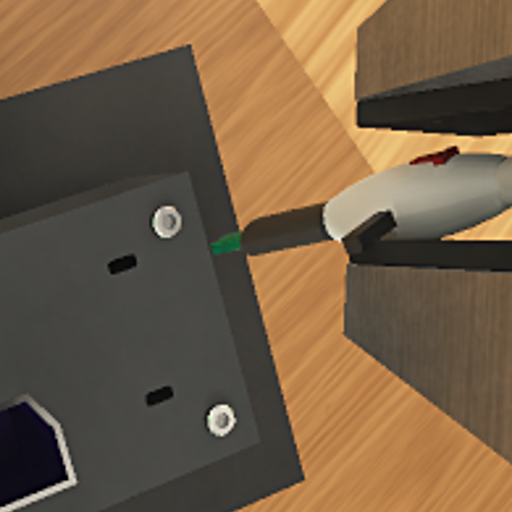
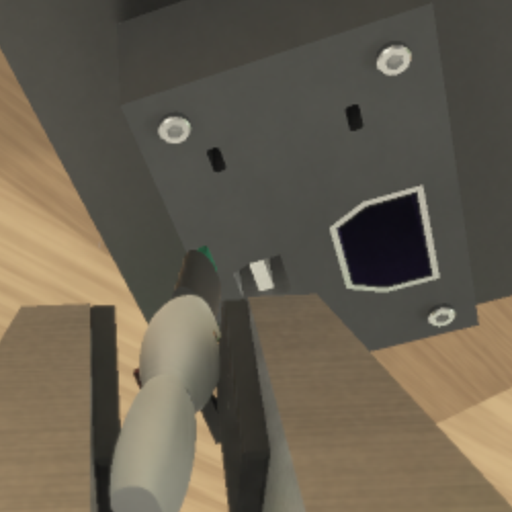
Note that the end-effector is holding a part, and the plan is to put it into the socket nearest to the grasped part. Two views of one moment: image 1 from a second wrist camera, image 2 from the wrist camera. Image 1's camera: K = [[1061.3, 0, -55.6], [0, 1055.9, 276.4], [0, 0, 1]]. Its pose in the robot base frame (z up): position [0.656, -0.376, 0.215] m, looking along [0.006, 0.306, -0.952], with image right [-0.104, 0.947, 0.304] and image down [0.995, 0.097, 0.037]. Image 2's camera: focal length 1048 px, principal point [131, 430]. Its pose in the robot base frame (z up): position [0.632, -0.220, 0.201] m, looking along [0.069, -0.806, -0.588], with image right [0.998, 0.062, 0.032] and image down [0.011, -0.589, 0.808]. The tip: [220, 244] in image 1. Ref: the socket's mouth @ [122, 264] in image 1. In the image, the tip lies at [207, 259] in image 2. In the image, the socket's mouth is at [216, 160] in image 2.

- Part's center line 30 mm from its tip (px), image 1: [483, 186]
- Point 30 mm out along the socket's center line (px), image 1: [254, 271]
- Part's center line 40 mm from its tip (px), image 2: [158, 444]
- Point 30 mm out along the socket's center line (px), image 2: [237, 327]
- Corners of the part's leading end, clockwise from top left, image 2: [196, 247], [207, 244], [218, 270], [208, 274]
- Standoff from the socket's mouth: 20.4 mm
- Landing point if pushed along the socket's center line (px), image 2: [196, 150]
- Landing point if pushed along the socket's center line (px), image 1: [135, 243]

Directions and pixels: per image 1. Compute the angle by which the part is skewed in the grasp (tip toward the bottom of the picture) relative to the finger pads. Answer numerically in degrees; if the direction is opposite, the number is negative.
12

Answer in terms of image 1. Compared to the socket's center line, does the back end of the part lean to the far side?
Yes

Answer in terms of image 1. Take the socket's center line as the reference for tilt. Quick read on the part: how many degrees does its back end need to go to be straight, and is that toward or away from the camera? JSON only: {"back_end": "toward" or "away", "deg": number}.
{"back_end": "toward", "deg": 20}

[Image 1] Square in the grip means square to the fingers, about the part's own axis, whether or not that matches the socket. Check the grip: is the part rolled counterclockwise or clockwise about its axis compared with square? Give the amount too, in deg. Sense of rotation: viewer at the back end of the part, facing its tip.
Counterclockwise, 22 degrees

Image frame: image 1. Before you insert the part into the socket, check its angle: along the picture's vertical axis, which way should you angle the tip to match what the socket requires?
Up

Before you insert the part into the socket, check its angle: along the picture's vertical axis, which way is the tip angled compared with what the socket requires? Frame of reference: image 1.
Down

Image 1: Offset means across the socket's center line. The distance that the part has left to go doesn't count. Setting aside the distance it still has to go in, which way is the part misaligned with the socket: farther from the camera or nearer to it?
Farther

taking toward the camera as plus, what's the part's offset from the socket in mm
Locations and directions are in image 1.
-1.7 mm

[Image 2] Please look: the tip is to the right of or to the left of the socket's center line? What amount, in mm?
Left, 2.6 mm

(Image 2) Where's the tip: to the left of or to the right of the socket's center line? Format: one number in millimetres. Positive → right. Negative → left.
-2.6

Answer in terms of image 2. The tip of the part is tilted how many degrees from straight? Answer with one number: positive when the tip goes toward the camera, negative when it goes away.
-21°
